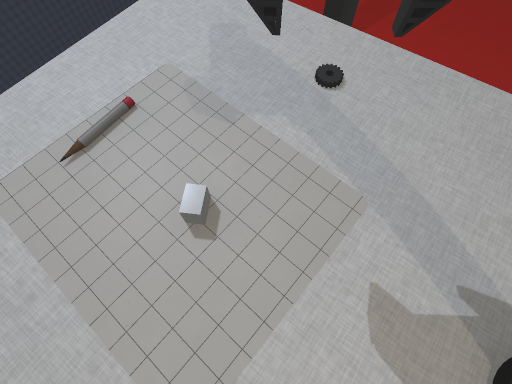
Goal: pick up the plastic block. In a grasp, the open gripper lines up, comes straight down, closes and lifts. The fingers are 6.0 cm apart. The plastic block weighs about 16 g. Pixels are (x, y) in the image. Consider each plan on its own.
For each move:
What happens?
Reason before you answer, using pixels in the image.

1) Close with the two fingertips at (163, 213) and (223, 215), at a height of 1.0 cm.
Way in: clear.
The fingers overlap it by 1.8 cm from their tips.
Width at the pads: 2.0 cm
Once gripped, the pads press on it head-on.
Weight: about 16 g
Center of mass: (196, 204), 0.9 cm horizontally from the middle of where it's gripped
The pads can hold that.
Answer: It's held firmly, and lifts cleanly.

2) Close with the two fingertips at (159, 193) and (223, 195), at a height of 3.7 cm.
Way in: clear.
Between the pads: nothing. They close 0.9 cm short of it.
Answer: The fingers miss it, and close on air.
